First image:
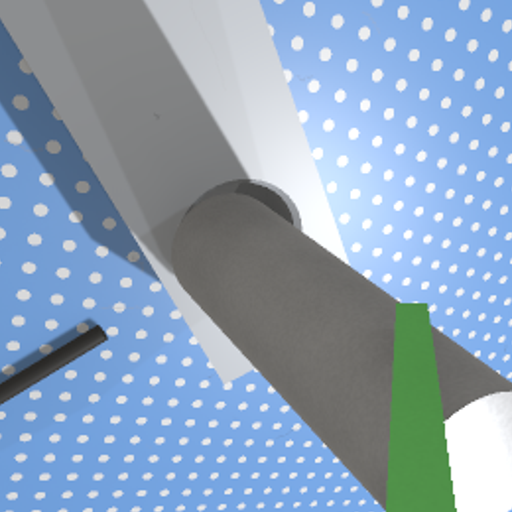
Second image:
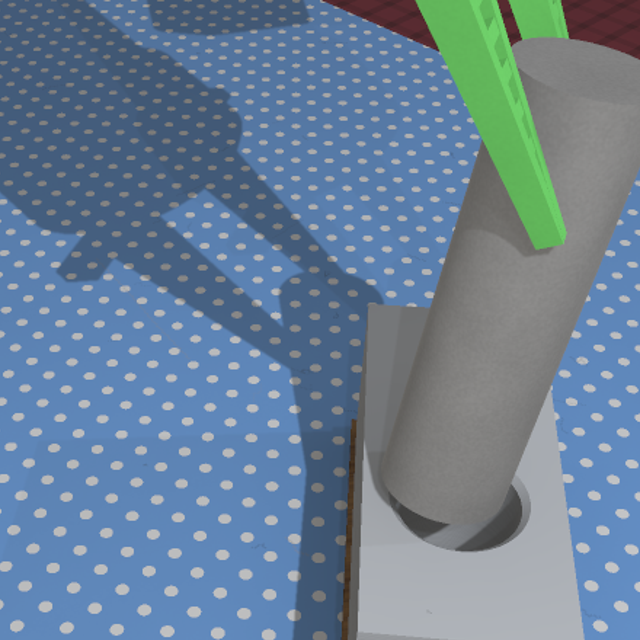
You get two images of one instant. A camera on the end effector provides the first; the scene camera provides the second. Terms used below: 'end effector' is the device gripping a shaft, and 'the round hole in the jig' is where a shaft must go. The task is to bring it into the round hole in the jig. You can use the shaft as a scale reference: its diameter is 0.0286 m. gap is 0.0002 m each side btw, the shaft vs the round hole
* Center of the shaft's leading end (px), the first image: (228, 251)
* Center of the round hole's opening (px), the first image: (241, 240)
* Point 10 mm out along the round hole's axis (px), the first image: (254, 260)
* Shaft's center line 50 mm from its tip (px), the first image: (327, 339)
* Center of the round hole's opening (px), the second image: (459, 498)
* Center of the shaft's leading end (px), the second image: (442, 480)
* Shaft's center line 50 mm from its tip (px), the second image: (507, 297)
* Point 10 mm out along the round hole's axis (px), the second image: (465, 467)
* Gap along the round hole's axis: 3.9 mm
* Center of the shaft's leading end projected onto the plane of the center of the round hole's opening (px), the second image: (440, 492)
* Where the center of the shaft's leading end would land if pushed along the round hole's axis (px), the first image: (224, 243)
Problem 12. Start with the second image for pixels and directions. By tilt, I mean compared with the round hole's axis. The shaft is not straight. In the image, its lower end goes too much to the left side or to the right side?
left
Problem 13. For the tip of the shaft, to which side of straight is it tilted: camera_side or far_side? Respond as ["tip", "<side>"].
["tip", "camera_side"]
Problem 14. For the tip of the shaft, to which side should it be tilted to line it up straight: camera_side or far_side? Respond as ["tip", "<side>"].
["tip", "far_side"]
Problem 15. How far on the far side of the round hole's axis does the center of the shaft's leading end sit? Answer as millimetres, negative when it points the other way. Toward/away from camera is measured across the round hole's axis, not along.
0.6
